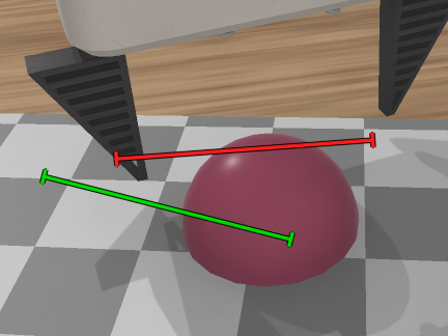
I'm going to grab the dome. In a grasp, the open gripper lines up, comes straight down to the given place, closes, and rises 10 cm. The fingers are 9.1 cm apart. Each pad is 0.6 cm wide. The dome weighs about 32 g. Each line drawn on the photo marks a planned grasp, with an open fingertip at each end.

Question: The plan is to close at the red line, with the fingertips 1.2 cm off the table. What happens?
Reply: A finger catches its edge, and pushes it aside.
